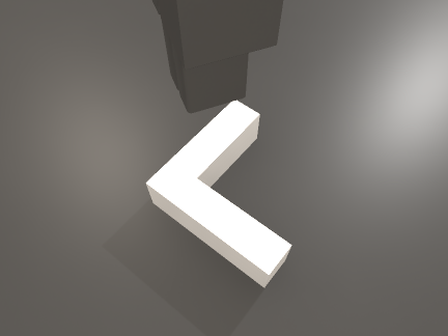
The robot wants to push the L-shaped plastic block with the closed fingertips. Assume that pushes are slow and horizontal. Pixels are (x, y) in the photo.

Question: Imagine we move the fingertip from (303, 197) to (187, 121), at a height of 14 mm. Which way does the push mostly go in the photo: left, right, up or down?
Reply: left

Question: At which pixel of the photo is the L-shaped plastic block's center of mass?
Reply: (216, 189)

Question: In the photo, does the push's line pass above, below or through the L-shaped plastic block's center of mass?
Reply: Above it

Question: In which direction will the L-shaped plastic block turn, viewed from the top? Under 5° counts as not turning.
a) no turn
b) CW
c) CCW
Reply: c
